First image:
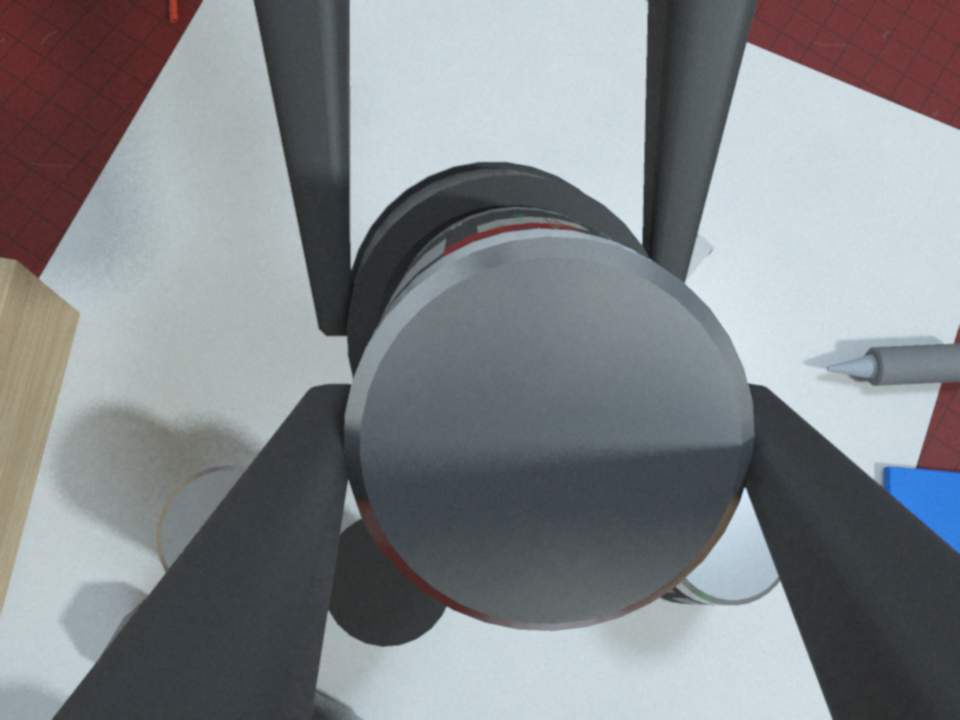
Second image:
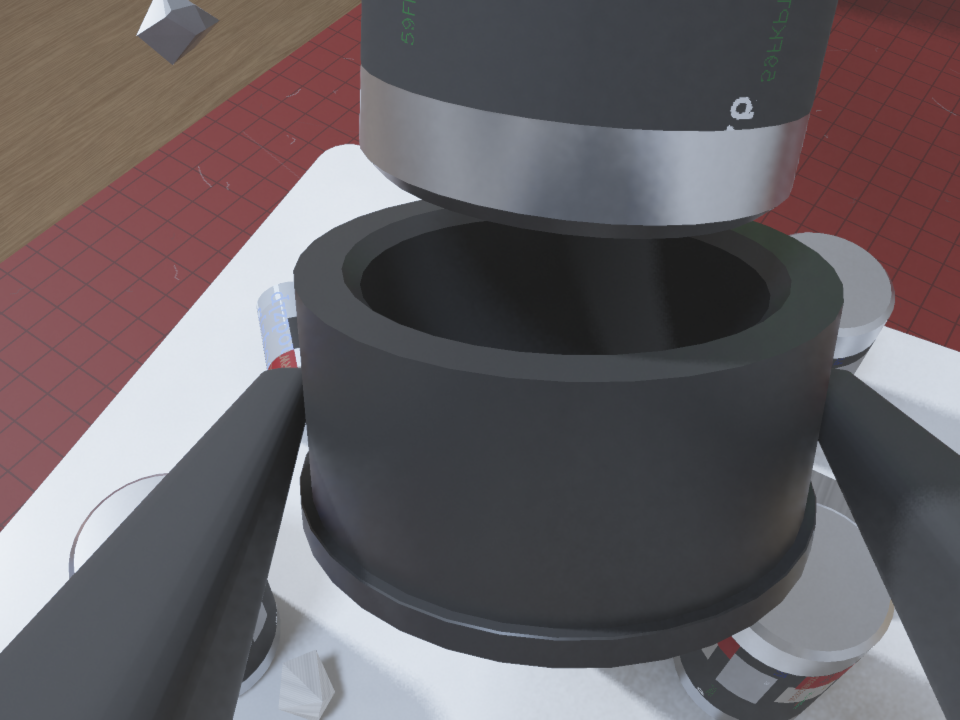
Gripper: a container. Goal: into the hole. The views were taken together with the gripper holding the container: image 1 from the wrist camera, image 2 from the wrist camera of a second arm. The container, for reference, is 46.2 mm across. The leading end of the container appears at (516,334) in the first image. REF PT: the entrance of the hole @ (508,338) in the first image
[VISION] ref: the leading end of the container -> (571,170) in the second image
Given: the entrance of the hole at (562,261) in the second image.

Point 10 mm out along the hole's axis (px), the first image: (515,350)
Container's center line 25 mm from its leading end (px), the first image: (525,364)
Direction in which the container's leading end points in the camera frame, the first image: [-0.02, -0.21, 0.98]
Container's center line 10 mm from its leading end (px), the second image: (583,77)
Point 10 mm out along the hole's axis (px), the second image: (566,177)
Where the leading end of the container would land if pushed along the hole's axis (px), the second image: (566,270)
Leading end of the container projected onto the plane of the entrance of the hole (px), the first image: (508,322)
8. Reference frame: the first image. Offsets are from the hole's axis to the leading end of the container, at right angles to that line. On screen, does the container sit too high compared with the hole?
Yes
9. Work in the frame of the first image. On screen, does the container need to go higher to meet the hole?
No
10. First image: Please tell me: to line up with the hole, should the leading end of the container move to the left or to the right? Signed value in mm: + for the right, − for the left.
0
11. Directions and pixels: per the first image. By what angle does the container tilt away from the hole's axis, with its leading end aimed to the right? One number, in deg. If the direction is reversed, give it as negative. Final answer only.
4
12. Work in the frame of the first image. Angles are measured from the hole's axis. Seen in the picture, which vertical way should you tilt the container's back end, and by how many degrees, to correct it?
Down, 2°
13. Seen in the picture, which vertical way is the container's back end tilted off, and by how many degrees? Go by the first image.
Up, 2°
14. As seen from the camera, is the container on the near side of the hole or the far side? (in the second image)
near
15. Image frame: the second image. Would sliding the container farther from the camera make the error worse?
No
